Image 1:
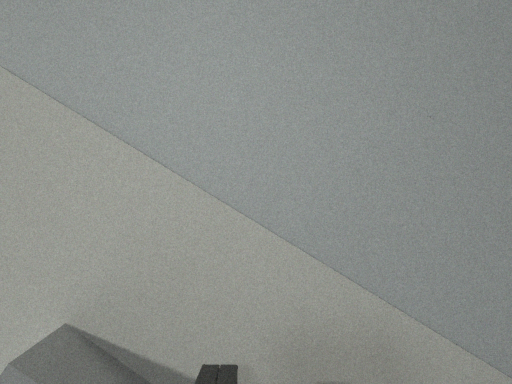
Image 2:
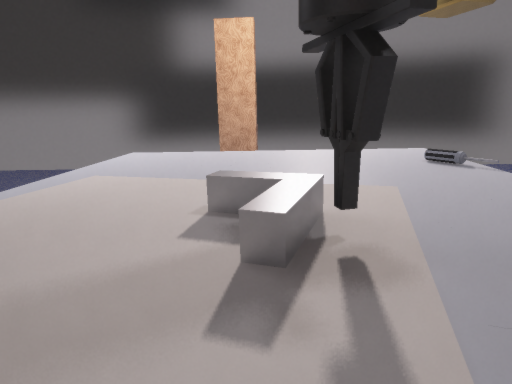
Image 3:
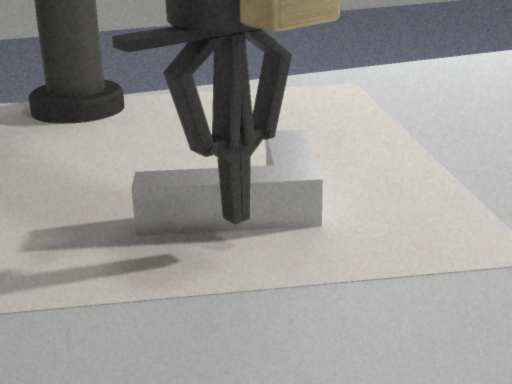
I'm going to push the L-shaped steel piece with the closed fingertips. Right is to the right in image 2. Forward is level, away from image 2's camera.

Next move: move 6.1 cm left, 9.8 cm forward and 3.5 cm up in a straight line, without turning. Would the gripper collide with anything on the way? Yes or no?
Yes
